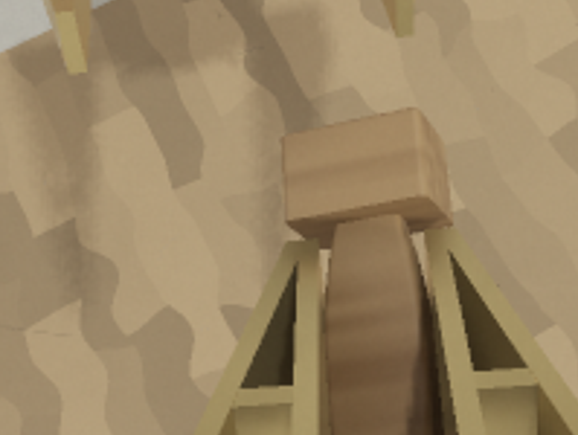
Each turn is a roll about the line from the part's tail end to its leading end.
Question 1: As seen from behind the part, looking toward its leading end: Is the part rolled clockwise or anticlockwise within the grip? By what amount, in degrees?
17° anticlockwise
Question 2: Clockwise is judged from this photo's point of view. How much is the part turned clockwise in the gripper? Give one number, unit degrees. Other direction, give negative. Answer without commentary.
-17
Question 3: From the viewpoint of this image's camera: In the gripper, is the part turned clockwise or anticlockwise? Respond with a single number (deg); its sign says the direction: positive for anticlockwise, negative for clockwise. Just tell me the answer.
17
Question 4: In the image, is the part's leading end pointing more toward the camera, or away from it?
Away
